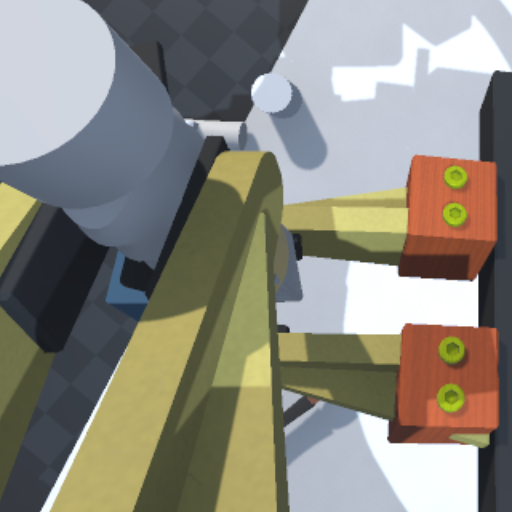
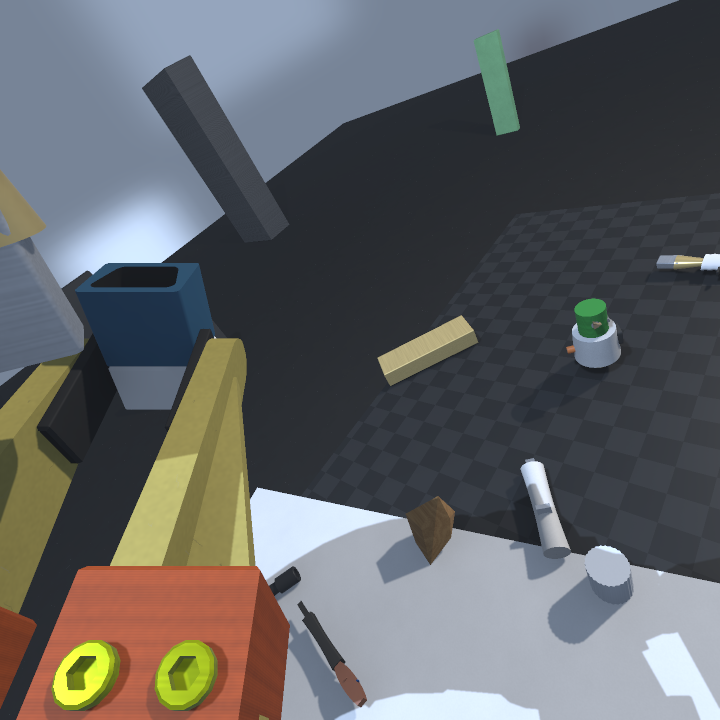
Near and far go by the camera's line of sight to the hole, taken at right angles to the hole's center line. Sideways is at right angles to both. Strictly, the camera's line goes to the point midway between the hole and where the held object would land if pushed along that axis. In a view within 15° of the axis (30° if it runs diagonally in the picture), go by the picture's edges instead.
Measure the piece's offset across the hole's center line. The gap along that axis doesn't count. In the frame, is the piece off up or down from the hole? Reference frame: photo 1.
down
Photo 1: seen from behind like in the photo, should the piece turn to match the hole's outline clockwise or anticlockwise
clockwise
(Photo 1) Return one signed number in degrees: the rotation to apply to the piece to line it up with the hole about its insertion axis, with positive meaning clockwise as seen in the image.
15
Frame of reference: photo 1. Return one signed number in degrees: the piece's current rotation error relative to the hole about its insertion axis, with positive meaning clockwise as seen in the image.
-15
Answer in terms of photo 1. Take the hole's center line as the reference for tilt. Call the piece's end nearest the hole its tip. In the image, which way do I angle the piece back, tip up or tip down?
Tip down
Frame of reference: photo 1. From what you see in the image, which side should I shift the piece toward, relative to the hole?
The left
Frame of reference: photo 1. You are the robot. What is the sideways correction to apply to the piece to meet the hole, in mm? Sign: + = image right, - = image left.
-21.7 mm
